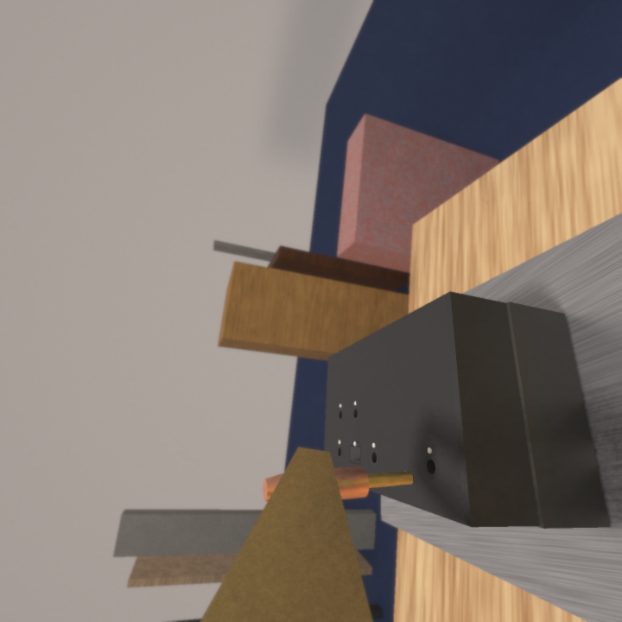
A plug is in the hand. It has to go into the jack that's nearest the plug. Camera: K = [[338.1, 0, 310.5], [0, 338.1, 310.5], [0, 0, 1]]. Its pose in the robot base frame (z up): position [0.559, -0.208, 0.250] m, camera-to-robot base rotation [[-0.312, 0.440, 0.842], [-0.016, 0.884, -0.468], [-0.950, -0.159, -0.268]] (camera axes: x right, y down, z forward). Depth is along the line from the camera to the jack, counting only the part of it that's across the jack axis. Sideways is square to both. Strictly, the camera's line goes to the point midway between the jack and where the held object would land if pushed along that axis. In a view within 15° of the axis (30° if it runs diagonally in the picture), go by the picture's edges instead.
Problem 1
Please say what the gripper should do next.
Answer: Tilt the plug's rear end 5 deg toward the top of the picture, pivoting on its tip. Move the plug 3.5 mm toward the top of the picture and 1.4 mm to the far side. Then slide it straight in.

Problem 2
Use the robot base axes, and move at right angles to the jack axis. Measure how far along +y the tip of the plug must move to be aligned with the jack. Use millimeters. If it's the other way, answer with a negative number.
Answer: -3.5

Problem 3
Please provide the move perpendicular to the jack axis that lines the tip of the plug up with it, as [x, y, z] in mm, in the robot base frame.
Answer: [1.2, -3.5, 0.0]

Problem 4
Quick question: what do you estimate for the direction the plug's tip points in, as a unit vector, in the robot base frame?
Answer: [0.02, -0.09, -1.00]

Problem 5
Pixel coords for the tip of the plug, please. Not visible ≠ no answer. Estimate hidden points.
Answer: (410, 477)

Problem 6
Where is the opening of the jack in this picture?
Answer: (431, 466)

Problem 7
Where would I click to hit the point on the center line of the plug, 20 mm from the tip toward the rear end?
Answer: (356, 482)

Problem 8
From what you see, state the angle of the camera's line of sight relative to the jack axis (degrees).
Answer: 54 deg

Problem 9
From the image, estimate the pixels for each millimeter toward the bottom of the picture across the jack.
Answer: 3.2

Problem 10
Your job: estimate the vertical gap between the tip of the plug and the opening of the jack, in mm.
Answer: 9.3 mm

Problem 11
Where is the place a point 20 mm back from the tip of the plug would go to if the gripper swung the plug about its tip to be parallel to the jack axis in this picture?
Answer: (355, 475)

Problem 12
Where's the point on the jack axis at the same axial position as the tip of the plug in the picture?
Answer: (407, 465)

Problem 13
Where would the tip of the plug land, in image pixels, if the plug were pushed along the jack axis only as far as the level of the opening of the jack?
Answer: (434, 478)
